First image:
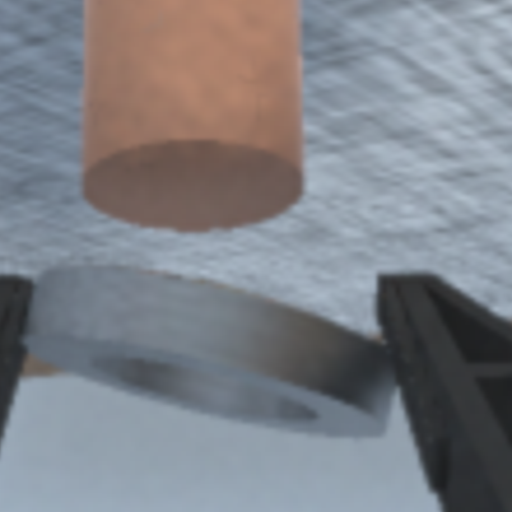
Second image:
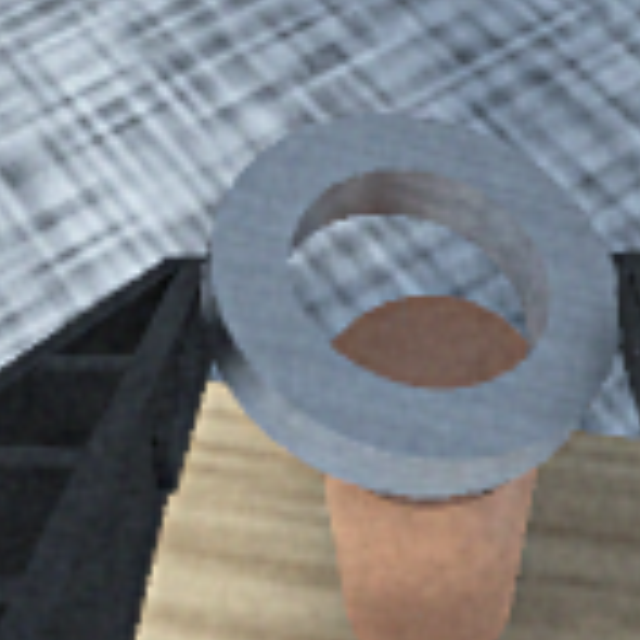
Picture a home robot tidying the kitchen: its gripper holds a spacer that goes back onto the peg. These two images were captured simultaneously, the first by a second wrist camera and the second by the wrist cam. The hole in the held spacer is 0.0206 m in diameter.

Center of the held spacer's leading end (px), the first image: [218, 323]
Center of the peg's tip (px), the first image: [193, 189]
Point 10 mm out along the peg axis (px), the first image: [193, 295]
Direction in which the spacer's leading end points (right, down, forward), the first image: [0.24, -0.95, 0.21]
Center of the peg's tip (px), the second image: [430, 398]
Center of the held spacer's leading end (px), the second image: [403, 317]
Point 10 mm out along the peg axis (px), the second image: [430, 348]
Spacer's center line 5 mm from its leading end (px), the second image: [418, 281]
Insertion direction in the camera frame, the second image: [0.02, 0.48, 0.88]
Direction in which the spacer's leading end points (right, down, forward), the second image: [-0.23, 0.58, 0.78]
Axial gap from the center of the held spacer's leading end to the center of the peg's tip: 12.0 mm
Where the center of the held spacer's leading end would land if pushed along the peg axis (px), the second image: [404, 379]
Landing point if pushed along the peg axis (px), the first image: [216, 197]
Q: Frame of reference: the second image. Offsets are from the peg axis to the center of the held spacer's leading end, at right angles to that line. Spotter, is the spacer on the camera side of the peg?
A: No
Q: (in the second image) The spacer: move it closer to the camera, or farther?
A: Closer
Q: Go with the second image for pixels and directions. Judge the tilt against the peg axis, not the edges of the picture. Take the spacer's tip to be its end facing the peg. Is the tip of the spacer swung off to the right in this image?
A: No.
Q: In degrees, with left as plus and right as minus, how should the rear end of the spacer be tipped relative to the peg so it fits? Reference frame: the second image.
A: +14°
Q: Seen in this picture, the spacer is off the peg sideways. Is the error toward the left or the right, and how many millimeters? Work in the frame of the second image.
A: Toward the left, 2.1 mm
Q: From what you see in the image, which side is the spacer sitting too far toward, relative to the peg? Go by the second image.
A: The left
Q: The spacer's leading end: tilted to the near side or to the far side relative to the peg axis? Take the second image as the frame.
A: Near side
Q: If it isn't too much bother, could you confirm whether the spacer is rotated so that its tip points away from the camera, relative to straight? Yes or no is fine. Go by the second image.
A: No
